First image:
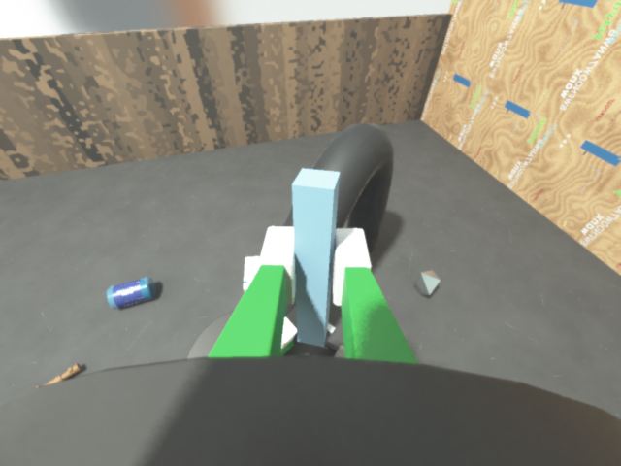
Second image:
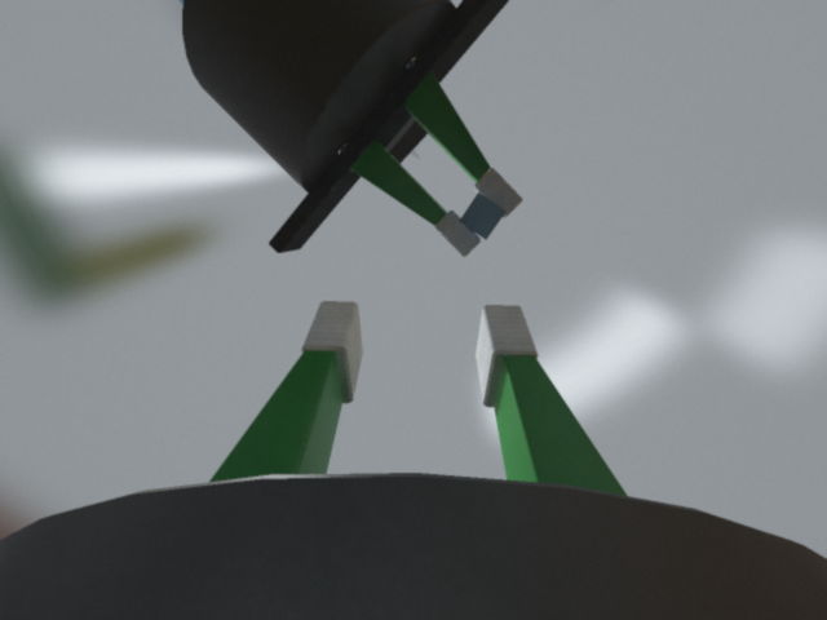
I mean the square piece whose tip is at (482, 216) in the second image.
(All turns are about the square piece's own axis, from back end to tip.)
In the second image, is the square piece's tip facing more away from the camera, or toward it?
Toward
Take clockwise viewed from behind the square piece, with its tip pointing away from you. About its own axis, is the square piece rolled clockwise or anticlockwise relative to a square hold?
Clockwise
